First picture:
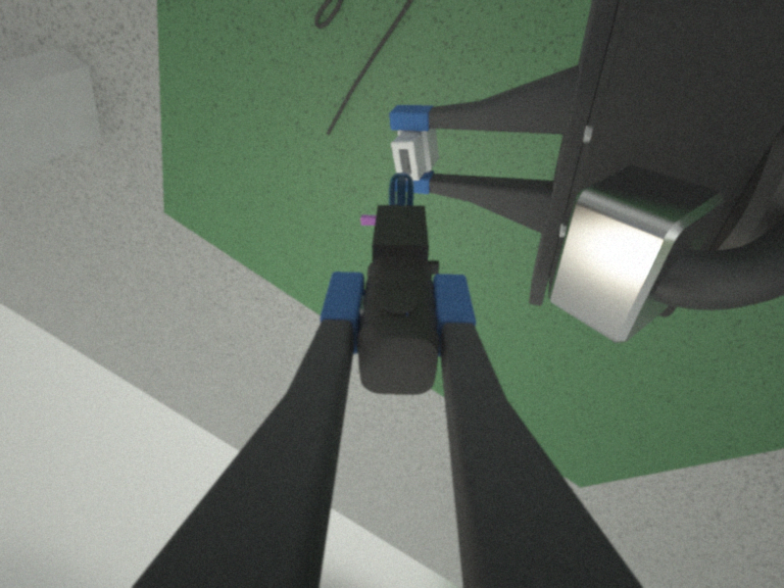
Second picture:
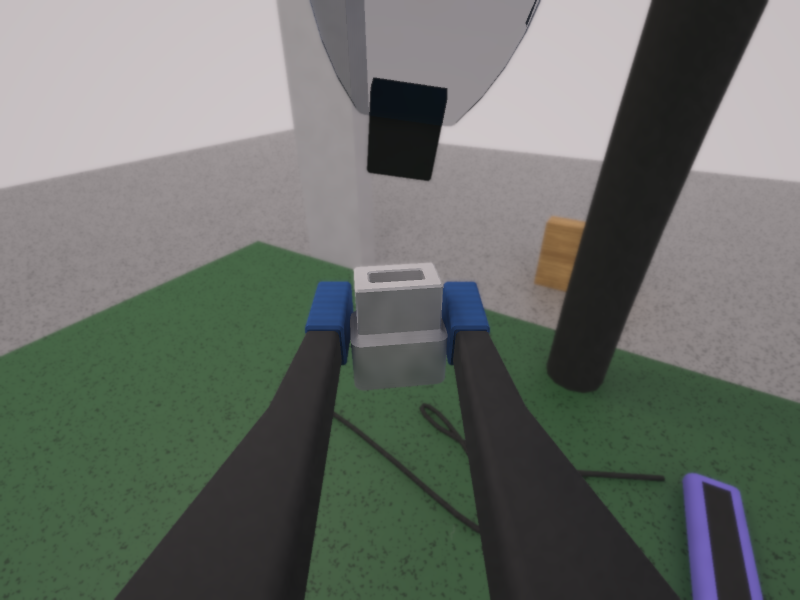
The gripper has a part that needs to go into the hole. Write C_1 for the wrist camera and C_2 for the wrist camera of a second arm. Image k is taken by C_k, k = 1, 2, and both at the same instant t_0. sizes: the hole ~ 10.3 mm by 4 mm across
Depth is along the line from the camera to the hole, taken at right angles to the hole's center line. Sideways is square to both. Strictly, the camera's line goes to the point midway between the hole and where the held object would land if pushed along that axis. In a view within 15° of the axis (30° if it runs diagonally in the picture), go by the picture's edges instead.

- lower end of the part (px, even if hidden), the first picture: (401, 186)
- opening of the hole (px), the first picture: (405, 162)
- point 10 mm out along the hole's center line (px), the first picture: (395, 173)
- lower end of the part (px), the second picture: (399, 171)
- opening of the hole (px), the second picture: (396, 275)
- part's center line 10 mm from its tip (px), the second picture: (408, 101)
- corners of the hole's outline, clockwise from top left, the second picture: (368, 271), (422, 268), (426, 278), (369, 282)
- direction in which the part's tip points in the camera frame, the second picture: [-0.10, 0.59, 0.80]
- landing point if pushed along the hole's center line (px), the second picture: (399, 293)
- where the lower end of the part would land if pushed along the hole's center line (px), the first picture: (420, 162)

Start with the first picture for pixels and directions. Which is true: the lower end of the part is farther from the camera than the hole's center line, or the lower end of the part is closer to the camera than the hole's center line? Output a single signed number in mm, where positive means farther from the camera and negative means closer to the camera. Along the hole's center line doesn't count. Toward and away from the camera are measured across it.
-5

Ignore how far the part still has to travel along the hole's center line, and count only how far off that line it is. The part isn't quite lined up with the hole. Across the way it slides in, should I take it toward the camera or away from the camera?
away

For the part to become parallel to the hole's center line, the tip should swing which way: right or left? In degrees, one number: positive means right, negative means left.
+12

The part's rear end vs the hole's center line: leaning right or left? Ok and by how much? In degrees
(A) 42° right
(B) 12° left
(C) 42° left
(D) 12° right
D

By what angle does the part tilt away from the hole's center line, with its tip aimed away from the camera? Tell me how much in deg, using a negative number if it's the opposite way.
+19

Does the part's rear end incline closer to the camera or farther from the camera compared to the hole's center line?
closer

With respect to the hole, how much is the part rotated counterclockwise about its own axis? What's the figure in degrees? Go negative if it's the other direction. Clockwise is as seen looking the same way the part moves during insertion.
-10

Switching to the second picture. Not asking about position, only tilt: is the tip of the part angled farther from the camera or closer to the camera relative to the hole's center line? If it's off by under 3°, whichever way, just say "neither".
farther

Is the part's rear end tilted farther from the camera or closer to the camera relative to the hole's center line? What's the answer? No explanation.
closer
